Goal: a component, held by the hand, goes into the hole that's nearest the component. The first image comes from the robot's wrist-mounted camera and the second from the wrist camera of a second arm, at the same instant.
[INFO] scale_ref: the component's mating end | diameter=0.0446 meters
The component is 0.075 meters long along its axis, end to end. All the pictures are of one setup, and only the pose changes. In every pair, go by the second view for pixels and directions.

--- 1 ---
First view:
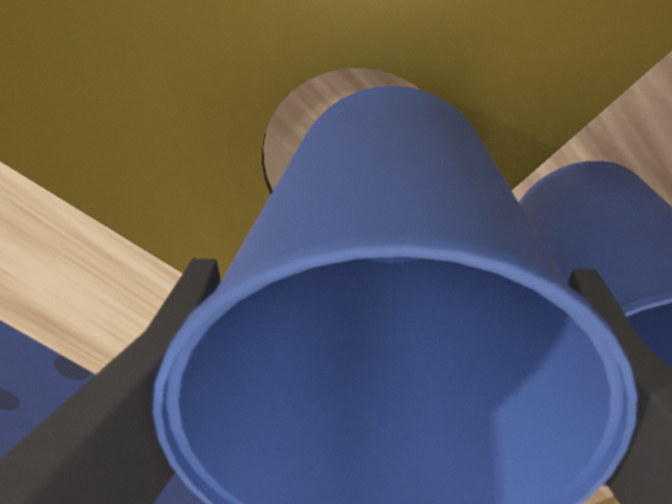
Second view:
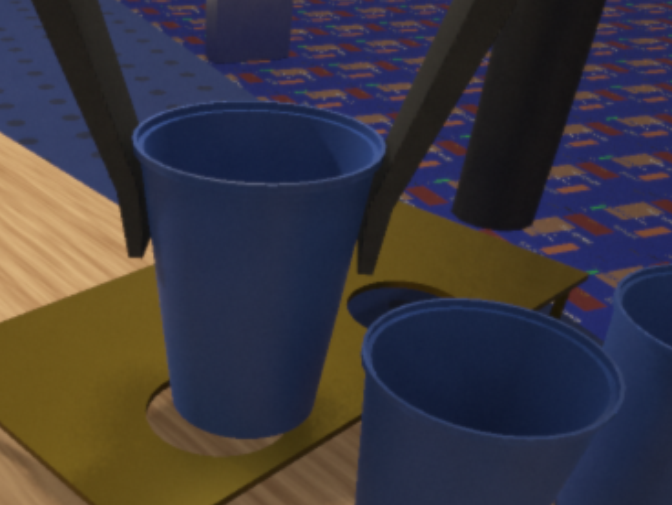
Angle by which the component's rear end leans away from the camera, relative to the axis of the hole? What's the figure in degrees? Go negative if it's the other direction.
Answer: 0.3

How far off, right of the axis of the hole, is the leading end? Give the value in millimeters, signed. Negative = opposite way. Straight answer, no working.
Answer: 7
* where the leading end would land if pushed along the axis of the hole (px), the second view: [241, 412]

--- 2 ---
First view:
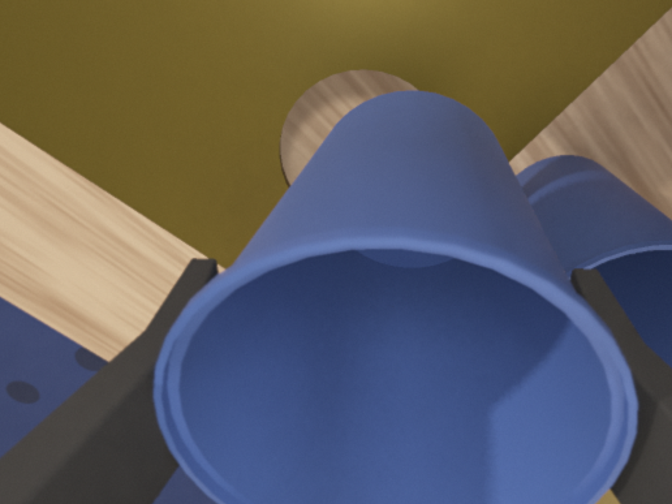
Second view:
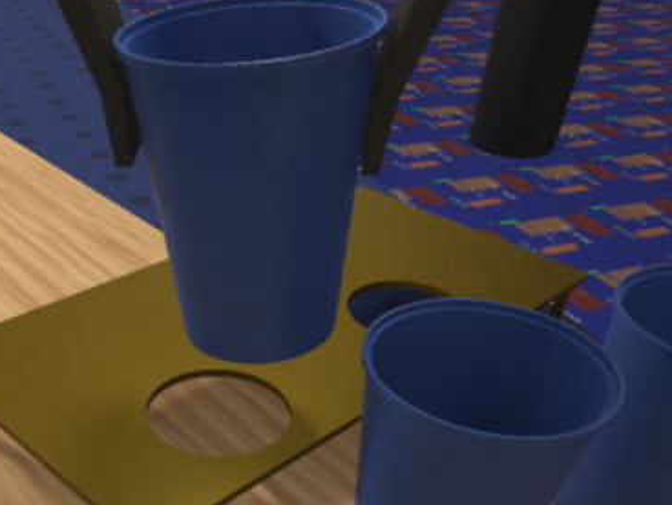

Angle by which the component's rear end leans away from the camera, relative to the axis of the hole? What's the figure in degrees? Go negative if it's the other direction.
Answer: -1.1

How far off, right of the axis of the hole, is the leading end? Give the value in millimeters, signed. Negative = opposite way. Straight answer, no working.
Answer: 11
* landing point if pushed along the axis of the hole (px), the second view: [253, 404]

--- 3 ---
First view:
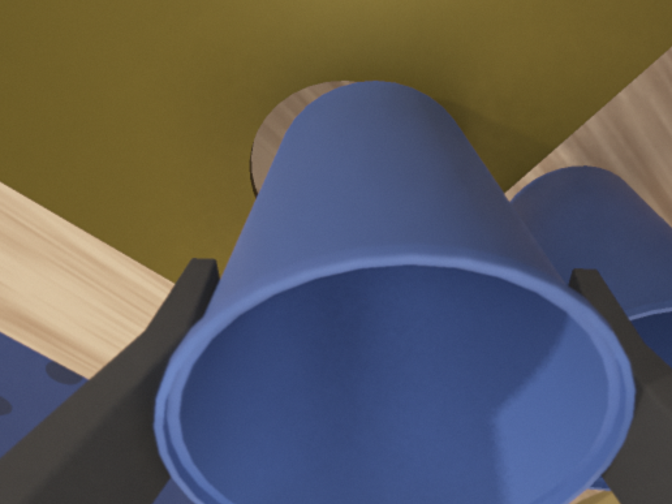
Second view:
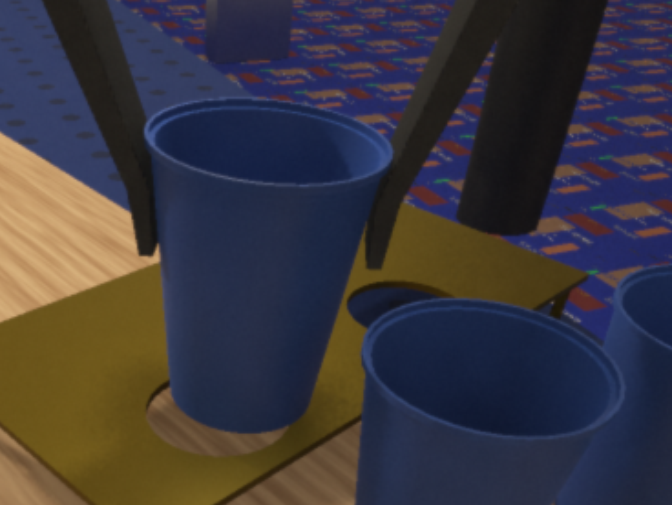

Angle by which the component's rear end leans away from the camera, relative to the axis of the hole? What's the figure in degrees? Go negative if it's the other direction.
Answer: -0.3

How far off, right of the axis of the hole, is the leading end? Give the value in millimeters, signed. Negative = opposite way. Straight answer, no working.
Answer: 7
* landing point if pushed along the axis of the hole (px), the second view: [239, 405]

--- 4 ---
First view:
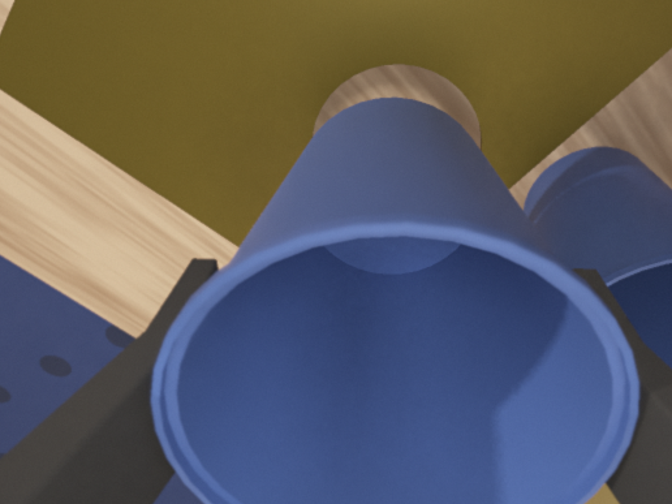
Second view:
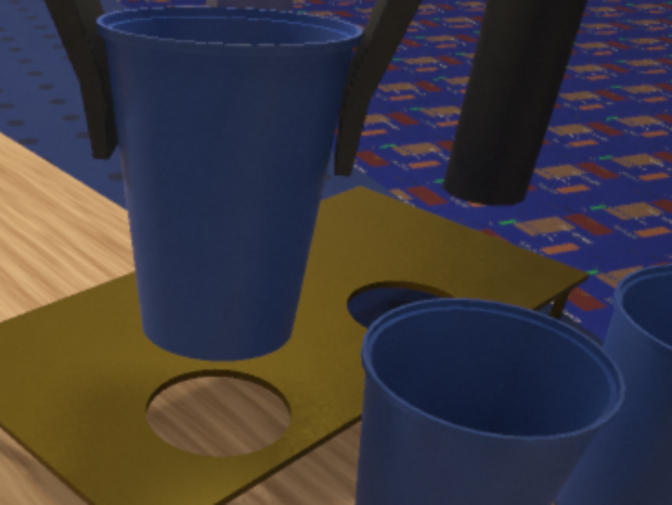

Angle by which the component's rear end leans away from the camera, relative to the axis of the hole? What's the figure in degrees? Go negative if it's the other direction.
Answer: 4.4

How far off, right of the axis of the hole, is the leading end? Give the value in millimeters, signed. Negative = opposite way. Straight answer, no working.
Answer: -1
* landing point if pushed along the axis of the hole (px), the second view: [214, 404]
